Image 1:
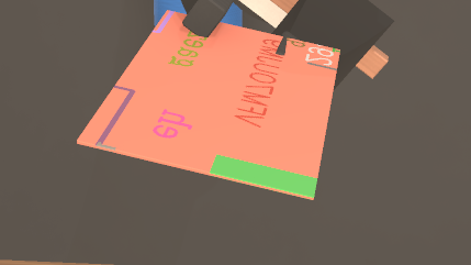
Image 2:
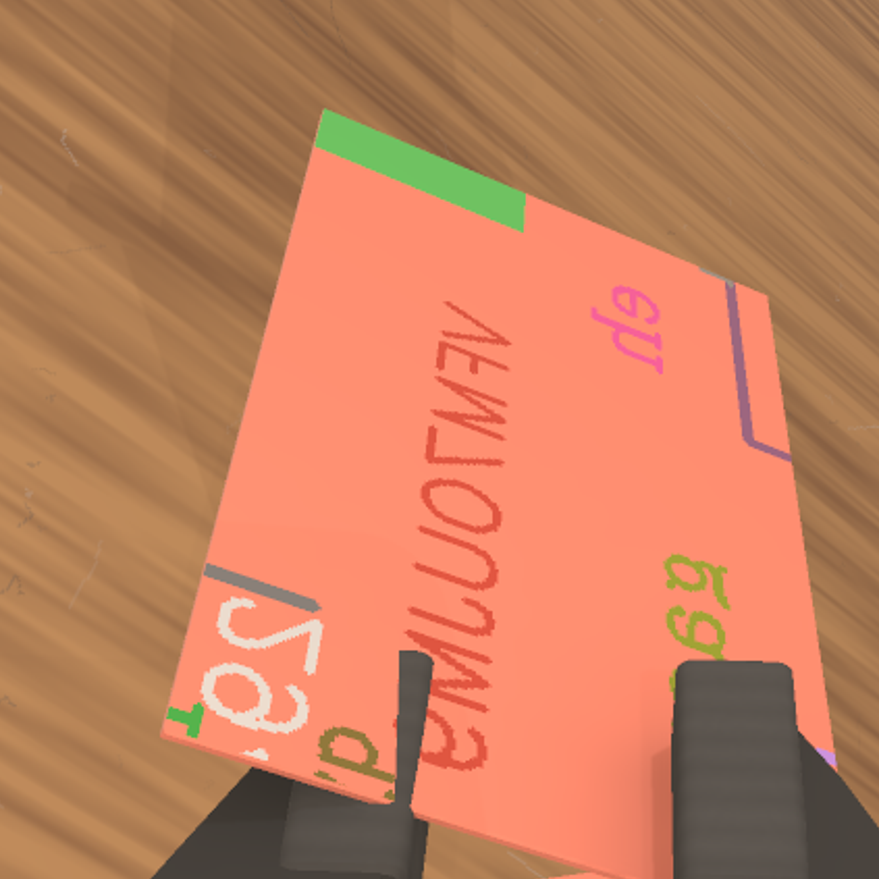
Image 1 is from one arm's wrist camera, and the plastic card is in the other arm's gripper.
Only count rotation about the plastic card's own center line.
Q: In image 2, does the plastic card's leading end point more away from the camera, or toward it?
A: Away
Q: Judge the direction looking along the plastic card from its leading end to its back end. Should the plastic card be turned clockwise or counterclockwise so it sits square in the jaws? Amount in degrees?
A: 26° clockwise
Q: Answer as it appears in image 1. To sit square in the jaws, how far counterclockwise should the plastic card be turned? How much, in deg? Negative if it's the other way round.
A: -26
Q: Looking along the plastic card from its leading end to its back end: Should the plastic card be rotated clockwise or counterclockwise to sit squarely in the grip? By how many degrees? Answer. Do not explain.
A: 26° clockwise
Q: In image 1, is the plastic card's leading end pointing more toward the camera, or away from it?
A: Toward
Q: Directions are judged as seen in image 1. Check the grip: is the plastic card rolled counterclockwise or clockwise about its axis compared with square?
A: Counterclockwise
